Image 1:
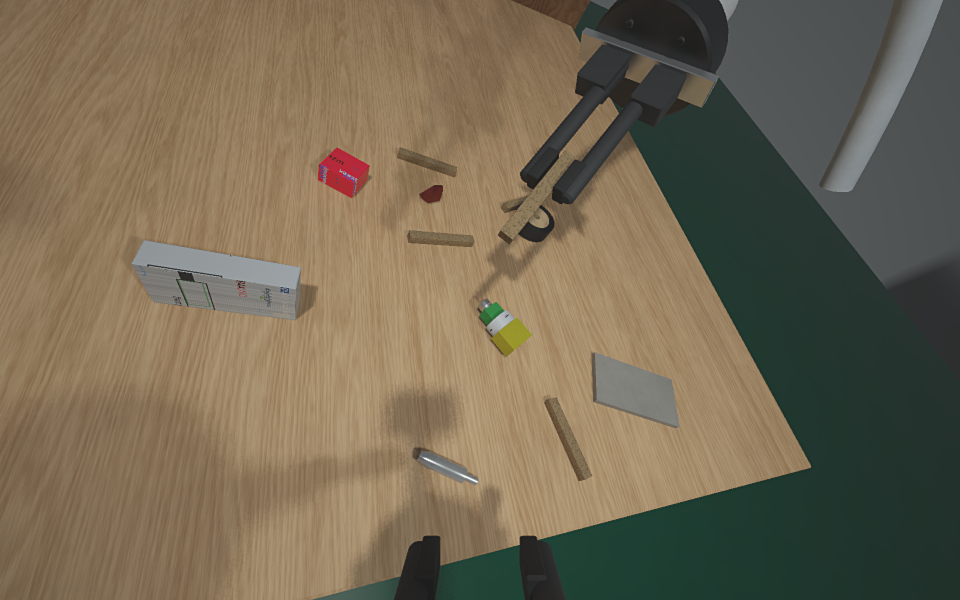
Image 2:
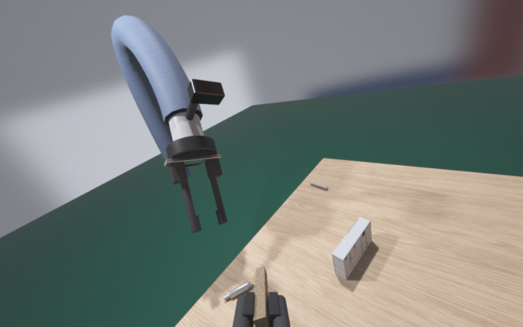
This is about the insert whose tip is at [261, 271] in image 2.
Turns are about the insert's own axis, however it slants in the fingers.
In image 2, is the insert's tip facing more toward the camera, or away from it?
away
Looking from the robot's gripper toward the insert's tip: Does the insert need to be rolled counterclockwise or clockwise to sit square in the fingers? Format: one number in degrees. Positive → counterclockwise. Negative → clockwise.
-18
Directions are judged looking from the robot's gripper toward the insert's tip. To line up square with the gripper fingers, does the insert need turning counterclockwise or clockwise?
clockwise
